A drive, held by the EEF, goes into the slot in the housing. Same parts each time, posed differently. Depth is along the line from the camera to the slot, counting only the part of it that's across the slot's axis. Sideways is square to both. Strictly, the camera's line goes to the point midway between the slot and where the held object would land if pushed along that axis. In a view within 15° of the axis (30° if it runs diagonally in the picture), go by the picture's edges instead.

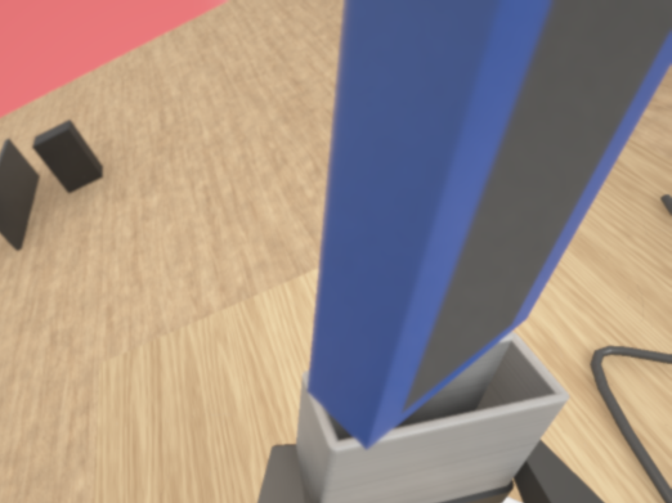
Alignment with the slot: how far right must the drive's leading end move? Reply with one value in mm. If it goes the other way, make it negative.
3.9

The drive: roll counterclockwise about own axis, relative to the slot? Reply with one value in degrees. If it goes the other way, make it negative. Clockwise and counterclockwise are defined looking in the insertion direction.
24

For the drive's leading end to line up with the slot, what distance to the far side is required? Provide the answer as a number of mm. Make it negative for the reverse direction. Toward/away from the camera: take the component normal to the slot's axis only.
2.2

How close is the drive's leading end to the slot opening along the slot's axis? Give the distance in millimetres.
8.7 mm

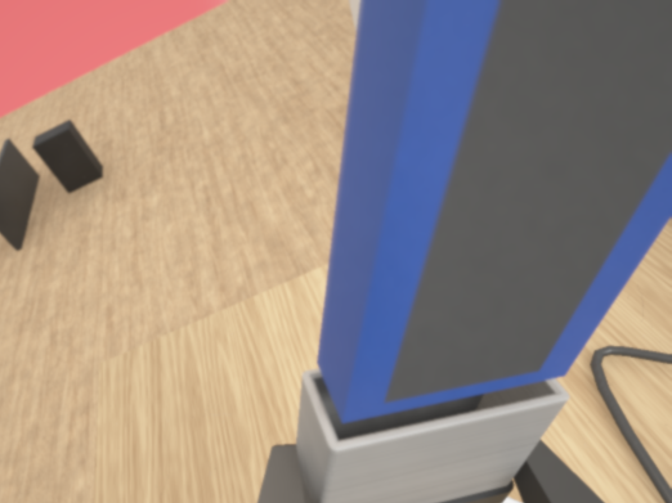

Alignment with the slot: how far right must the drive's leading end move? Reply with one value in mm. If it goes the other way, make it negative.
0.0

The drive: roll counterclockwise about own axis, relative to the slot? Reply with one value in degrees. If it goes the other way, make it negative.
0

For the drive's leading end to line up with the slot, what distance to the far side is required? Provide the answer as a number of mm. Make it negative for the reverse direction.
0.0

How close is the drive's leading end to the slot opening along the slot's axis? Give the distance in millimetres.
3.5 mm

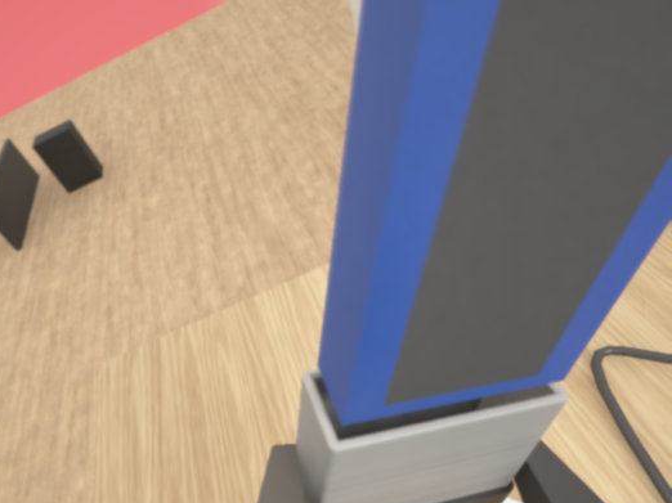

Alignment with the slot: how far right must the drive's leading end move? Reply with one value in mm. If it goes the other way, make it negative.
-0.1

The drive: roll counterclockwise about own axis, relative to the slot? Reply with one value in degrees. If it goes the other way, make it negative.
-1

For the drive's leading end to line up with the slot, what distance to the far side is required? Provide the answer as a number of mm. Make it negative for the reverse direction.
-0.1

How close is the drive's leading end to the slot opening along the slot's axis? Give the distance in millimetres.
2.3 mm

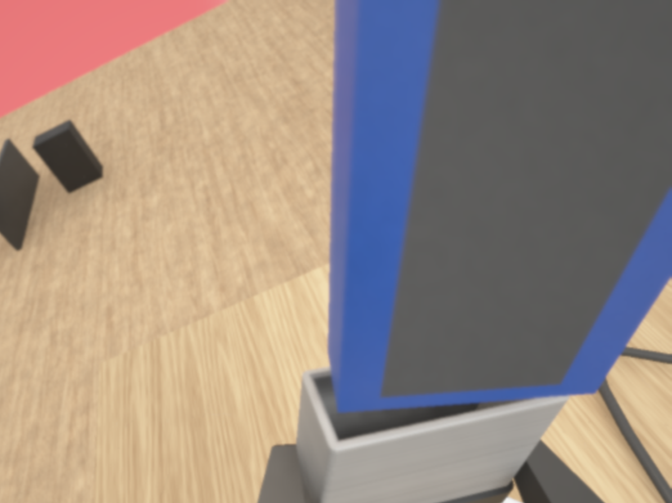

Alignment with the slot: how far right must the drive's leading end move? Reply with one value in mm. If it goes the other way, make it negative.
-2.6

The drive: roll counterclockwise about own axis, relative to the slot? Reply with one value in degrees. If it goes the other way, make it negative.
-12

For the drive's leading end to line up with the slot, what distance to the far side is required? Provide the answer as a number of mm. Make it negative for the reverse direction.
1.3

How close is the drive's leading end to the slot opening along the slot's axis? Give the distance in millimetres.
5.7 mm

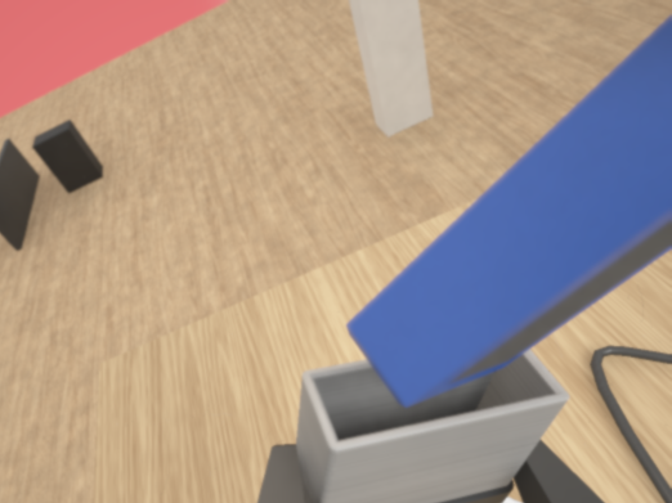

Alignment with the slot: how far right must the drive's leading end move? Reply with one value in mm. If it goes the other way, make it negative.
2.2

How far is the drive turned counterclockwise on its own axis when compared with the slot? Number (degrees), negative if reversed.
22

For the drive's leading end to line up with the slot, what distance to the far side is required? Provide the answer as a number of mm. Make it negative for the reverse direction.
5.6

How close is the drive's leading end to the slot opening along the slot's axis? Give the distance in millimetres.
14.1 mm

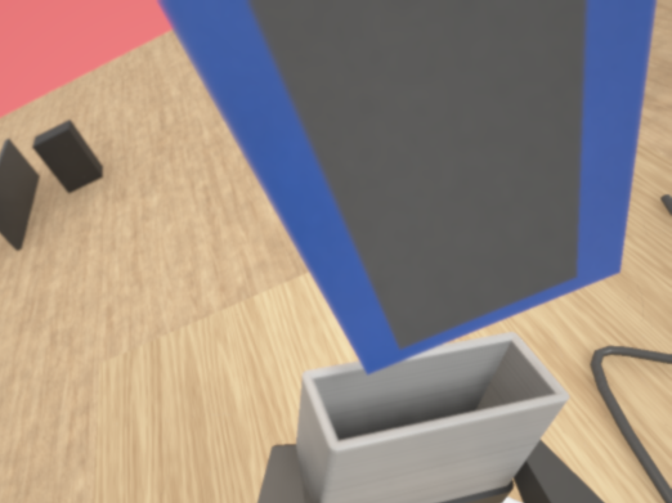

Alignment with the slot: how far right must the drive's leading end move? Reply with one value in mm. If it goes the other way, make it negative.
-0.7

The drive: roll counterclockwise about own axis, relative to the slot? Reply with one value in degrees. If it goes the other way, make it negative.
-5

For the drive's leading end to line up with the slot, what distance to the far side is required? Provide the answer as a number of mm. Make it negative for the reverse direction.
-8.6

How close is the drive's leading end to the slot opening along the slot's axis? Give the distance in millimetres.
17.1 mm

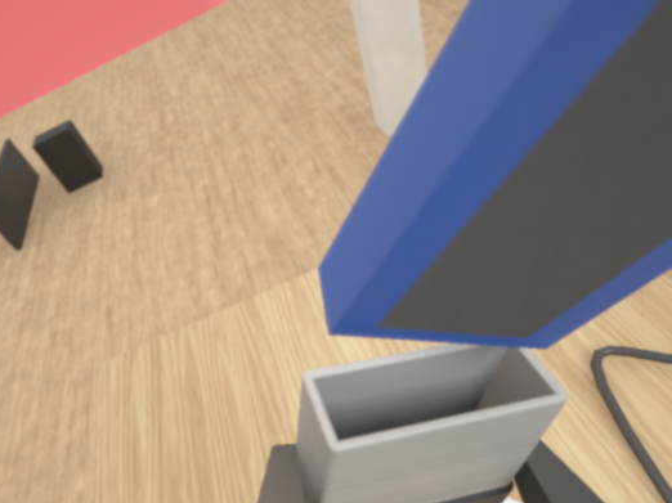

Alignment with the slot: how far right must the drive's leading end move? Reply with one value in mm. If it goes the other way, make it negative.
5.2

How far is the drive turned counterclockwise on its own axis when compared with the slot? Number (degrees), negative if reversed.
-8

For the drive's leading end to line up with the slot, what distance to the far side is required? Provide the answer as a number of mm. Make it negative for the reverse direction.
-5.7

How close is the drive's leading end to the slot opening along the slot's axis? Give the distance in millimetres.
13.8 mm

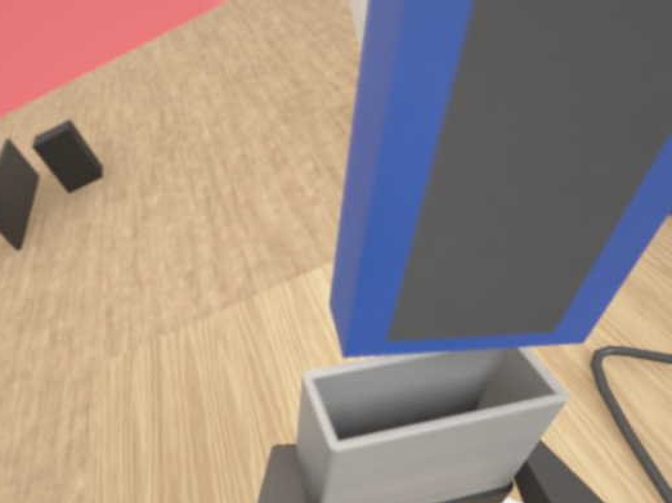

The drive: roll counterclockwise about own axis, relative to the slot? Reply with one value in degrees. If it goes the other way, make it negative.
-9

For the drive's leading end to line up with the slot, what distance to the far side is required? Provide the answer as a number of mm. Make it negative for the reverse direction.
-6.4

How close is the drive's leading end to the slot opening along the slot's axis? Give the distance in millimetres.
10.9 mm
